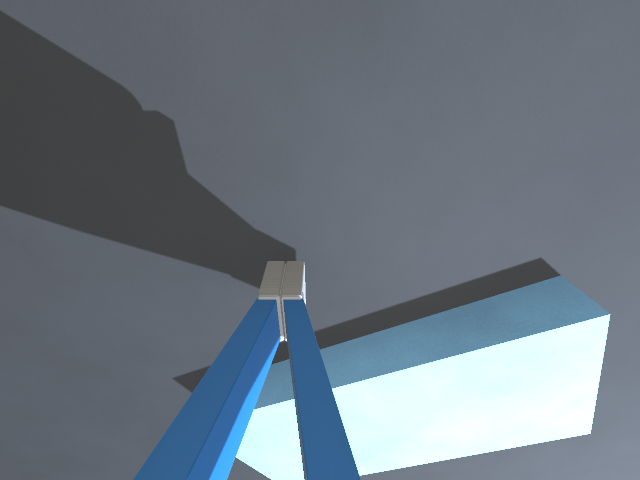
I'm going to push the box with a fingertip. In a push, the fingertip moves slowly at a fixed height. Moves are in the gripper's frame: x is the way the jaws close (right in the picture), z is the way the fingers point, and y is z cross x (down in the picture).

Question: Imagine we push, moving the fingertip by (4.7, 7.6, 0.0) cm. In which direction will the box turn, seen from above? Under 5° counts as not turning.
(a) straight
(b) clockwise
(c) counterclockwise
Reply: a
